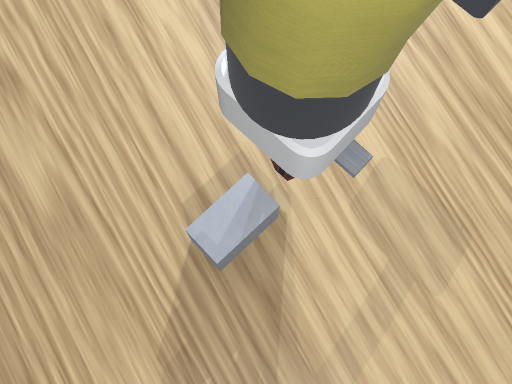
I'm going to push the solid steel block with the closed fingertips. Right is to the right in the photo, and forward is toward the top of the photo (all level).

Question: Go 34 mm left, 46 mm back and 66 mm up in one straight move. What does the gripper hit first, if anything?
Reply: The solid steel block
